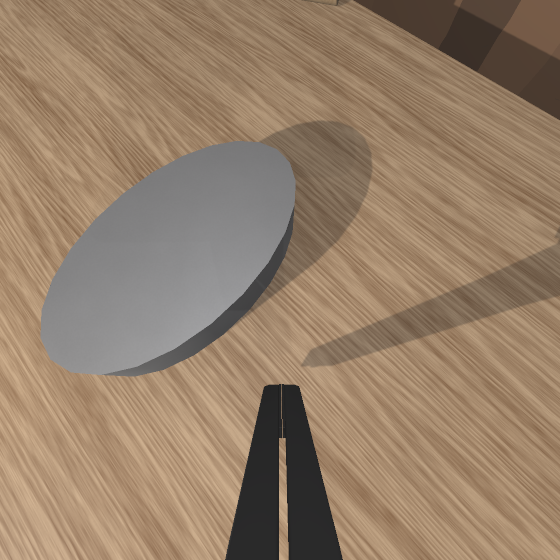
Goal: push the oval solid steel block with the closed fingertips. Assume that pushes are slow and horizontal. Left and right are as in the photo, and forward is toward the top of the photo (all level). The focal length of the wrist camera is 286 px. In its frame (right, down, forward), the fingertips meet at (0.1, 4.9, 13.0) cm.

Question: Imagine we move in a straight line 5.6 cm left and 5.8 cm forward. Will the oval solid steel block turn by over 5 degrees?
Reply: Yes
